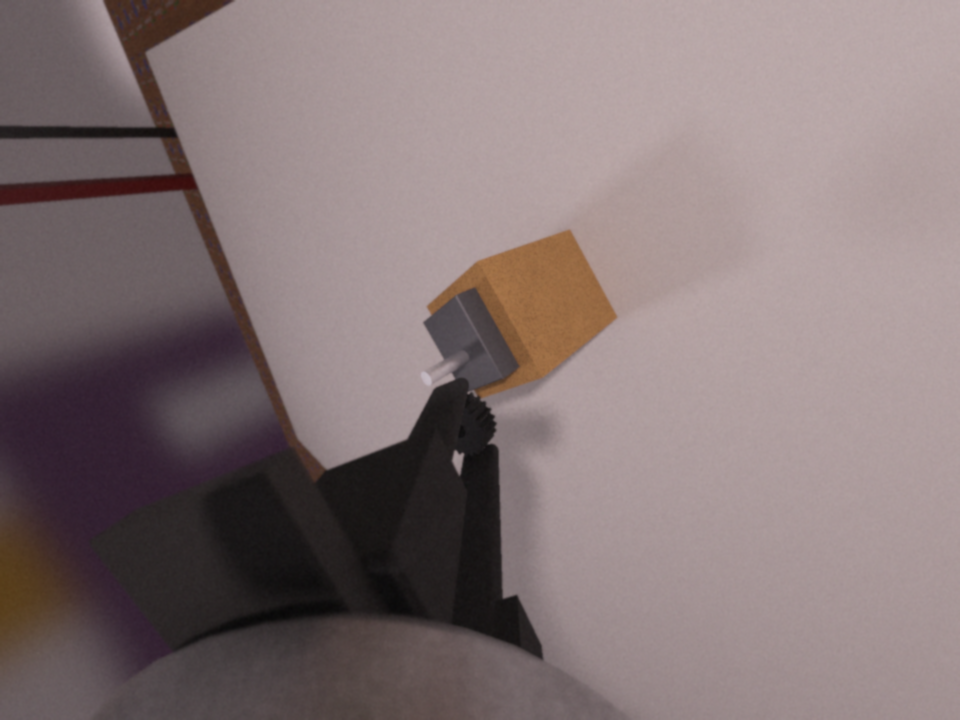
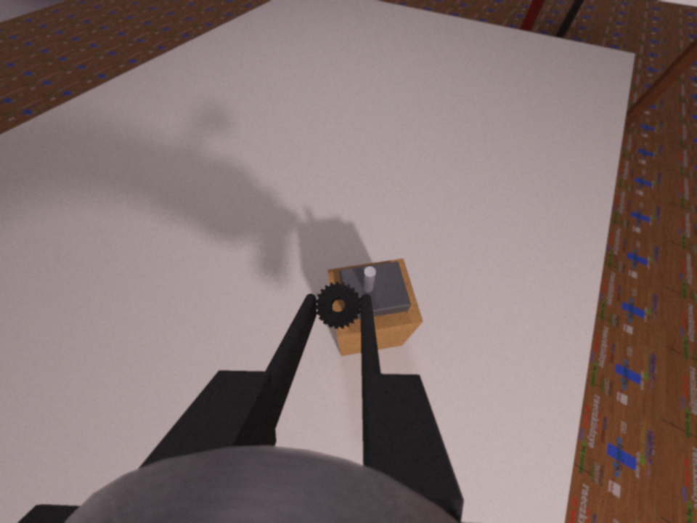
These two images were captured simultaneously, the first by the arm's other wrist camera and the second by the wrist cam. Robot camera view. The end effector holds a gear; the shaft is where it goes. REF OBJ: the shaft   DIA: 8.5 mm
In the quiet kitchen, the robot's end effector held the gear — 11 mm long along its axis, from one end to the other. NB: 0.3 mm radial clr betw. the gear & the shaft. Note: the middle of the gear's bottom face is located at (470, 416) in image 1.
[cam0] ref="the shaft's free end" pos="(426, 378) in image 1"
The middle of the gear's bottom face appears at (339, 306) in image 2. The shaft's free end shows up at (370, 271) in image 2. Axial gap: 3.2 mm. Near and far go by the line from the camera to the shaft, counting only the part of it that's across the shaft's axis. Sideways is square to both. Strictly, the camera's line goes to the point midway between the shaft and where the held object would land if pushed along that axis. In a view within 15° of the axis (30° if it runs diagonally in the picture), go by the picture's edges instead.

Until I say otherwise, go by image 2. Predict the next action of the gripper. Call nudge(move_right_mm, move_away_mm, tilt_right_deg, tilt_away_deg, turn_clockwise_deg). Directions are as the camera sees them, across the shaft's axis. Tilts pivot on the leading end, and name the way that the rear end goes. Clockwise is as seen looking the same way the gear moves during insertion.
nudge(20.9, 28.8, 1, 12, 0)
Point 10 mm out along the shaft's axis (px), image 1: (411, 387)
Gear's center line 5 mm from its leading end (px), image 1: (464, 422)
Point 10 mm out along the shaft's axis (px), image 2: (370, 265)
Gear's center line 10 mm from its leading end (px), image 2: (338, 304)
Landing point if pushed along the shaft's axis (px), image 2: (339, 308)
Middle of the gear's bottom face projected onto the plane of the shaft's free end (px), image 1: (474, 413)
